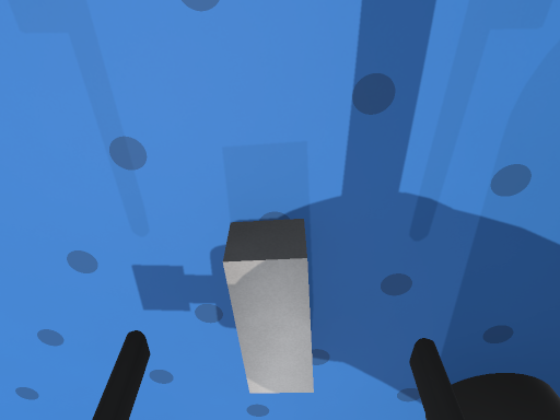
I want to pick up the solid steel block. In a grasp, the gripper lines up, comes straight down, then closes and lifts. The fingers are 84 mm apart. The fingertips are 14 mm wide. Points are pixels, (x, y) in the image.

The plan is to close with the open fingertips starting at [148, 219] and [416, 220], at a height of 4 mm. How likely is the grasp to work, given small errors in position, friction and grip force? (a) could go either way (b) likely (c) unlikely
a
